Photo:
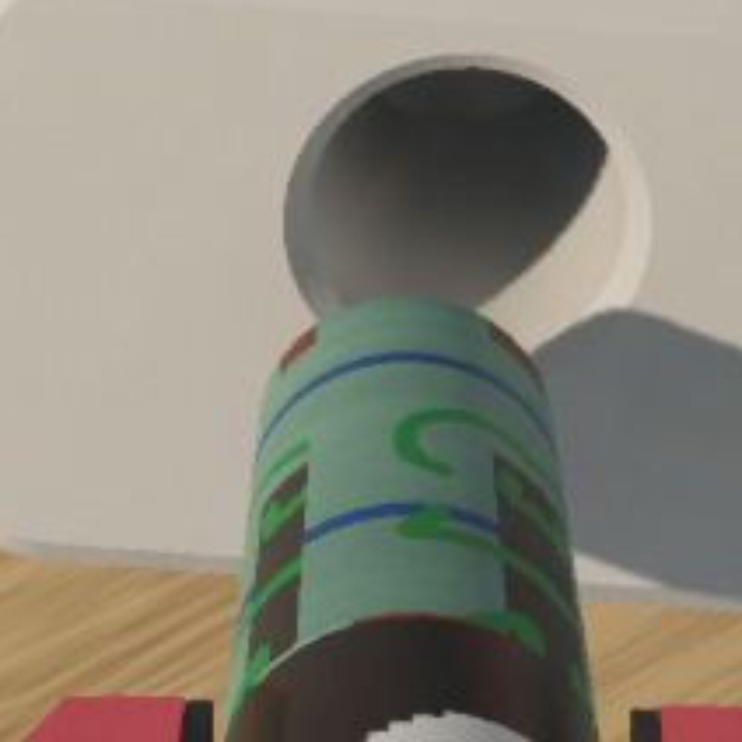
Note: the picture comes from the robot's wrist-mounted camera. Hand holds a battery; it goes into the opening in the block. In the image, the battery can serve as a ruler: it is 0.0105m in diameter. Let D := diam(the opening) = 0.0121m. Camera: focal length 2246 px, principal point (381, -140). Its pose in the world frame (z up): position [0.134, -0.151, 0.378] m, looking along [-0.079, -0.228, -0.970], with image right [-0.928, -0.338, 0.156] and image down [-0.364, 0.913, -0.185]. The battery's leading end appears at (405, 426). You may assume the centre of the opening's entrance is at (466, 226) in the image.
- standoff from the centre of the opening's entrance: 5.6 mm

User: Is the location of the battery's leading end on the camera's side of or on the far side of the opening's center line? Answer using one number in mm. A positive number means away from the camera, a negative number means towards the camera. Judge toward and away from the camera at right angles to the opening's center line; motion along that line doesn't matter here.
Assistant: 5.2

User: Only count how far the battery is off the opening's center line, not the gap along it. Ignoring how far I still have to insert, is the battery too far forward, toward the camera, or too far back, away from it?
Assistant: It's too far back.

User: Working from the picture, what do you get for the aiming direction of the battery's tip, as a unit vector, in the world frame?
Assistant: [0.01, -0.45, -0.89]
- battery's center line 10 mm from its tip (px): (408, 584)

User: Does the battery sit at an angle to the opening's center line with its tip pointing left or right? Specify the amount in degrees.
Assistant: left, 1°
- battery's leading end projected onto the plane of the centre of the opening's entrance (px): (407, 351)
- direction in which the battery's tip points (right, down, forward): [0.00, -0.25, 0.97]

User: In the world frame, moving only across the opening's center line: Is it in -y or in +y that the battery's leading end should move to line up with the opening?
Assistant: -y

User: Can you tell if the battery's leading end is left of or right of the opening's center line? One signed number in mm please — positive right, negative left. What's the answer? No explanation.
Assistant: -2.2

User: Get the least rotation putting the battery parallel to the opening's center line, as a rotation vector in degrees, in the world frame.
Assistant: [-1, 1, 0]

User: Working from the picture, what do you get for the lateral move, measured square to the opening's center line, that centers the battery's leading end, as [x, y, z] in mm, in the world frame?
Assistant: [-0.1, -5.0, 2.7]
